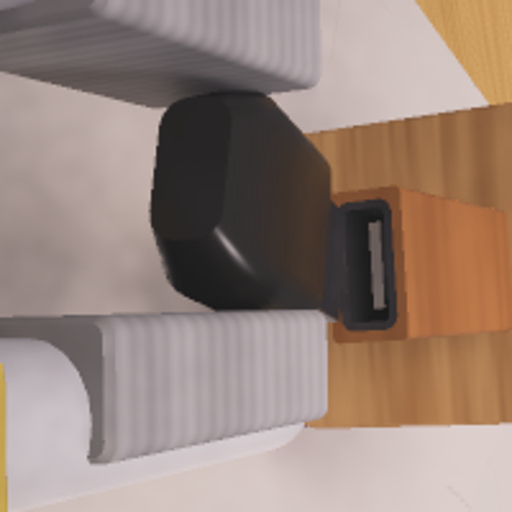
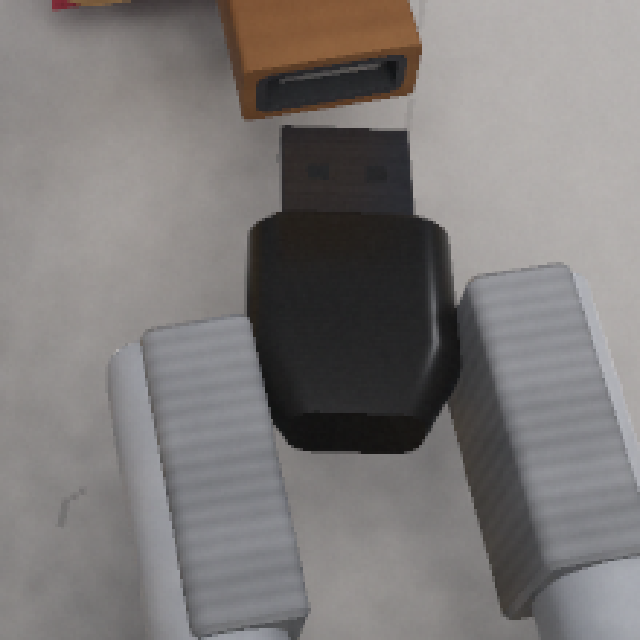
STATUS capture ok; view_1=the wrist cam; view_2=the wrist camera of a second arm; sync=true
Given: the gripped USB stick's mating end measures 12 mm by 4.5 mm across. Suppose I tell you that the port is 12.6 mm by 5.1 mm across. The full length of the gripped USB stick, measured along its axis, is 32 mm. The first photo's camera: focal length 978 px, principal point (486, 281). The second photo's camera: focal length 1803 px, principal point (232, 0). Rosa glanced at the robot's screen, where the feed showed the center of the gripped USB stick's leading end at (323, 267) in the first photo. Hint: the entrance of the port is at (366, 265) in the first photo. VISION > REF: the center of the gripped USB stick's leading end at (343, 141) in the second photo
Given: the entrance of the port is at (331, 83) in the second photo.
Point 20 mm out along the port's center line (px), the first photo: (262, 258)
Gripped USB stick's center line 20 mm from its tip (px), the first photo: (249, 212)
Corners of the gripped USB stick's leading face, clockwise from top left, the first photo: (307, 214), (347, 213), (339, 322), (298, 322)
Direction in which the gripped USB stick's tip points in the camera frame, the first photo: [0.16, 0.23, 0.96]
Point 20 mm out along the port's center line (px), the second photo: (380, 275)
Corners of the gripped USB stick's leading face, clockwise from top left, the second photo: (280, 123), (409, 127), (404, 159), (278, 154)
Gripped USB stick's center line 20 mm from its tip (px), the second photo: (350, 317)
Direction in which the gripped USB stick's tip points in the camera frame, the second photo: [0.01, -0.70, 0.71]
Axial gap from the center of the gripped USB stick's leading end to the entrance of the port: 5.0 mm
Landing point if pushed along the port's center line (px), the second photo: (331, 96)
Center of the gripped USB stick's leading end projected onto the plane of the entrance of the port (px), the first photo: (346, 268)
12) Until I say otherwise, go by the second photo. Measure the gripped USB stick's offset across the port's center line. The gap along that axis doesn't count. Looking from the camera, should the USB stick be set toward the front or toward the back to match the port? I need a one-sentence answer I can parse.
It should be set toward the front.
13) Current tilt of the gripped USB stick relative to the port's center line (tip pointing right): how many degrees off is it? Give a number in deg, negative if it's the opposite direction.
8.9
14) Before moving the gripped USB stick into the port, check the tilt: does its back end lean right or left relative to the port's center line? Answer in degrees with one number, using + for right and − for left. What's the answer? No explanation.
-8.9
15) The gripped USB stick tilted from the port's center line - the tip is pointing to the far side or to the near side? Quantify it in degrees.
Far side, 14.4°
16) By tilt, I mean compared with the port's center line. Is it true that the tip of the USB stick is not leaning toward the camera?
Yes
